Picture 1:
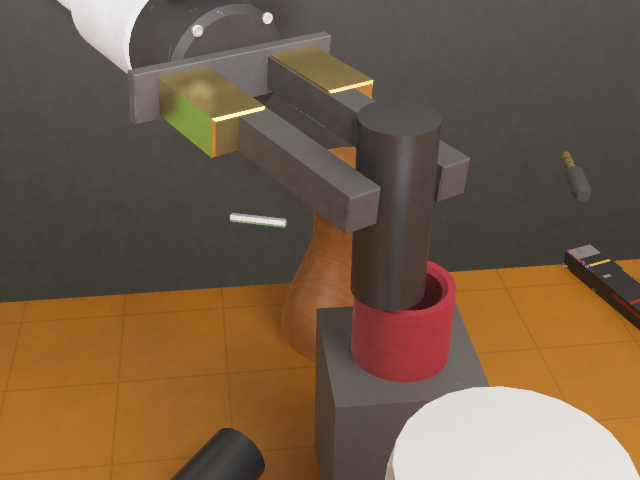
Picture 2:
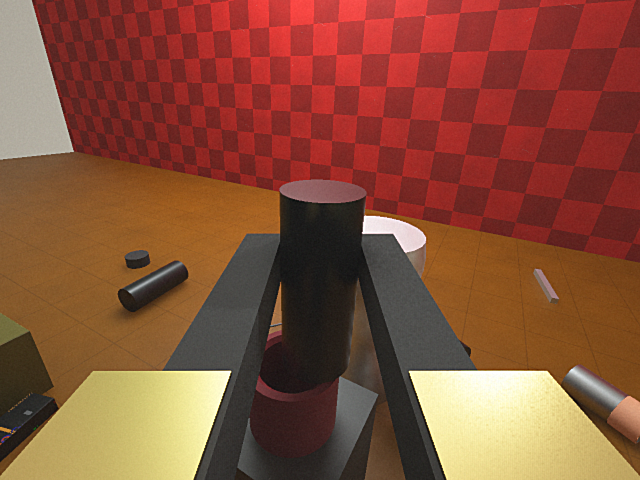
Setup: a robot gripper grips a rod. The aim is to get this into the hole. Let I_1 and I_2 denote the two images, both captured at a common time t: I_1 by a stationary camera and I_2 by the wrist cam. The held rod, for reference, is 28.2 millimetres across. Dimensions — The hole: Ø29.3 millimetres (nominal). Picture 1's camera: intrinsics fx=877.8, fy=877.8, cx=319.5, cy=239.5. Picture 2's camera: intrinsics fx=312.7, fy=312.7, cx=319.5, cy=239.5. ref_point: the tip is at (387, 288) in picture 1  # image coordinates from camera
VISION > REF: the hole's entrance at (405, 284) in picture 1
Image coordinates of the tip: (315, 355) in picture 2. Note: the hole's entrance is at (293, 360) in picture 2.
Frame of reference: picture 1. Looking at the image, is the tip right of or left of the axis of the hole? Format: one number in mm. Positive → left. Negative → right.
+6.6

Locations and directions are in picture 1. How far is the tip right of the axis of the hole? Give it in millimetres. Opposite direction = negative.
-6.6

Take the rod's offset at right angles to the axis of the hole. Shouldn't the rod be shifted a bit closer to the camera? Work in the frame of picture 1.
No

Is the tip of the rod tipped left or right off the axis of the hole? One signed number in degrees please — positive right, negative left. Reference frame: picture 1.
0
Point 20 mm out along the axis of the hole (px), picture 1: (408, 240)
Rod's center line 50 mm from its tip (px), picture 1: (395, 171)
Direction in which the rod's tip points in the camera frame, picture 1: [-0.01, 0.84, 0.55]
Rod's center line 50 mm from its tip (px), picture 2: (320, 247)
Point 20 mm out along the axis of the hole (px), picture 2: (293, 321)
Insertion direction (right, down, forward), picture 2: [-0.04, 0.91, 0.41]
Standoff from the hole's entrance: 2.4 mm
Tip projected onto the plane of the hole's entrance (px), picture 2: (315, 360)
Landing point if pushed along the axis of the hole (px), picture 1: (387, 293)

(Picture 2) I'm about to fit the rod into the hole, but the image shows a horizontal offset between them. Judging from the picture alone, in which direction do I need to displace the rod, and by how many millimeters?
Left, 9.4 mm.

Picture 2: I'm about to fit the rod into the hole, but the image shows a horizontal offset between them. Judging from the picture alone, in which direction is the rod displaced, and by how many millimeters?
Right, 9.4 mm.
